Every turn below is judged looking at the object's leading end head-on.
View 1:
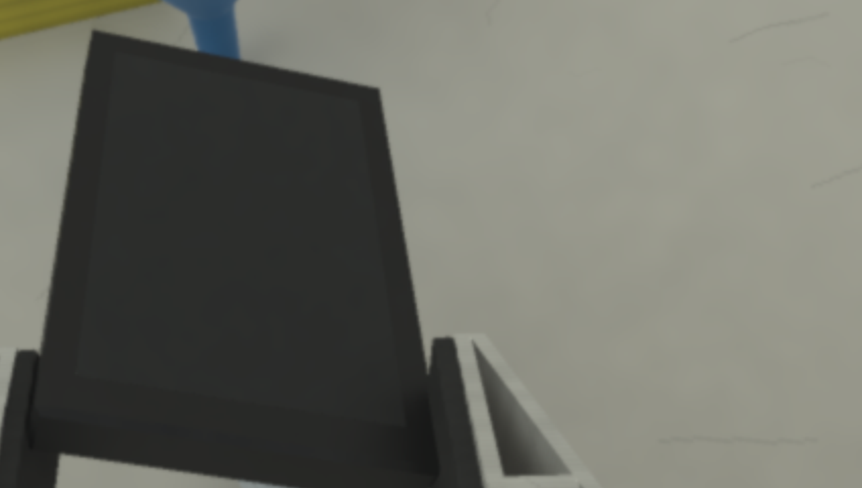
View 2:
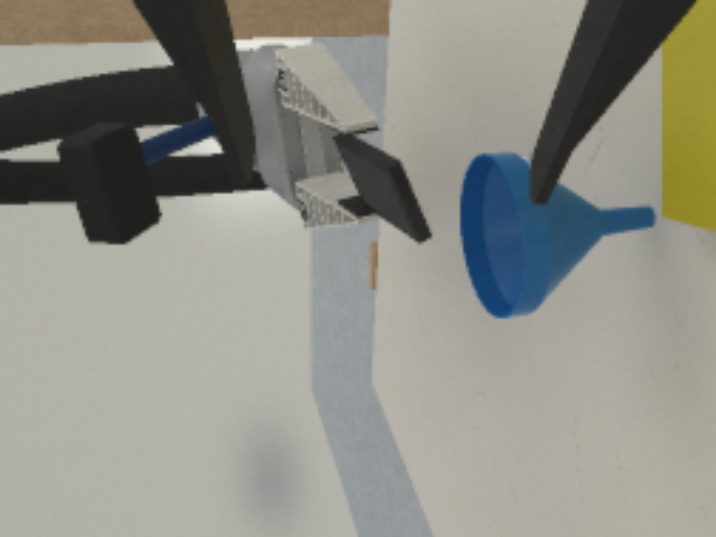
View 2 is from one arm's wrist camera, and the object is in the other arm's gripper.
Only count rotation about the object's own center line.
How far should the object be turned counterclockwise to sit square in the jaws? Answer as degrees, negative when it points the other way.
-17
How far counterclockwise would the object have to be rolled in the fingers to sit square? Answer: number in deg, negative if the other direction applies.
-17
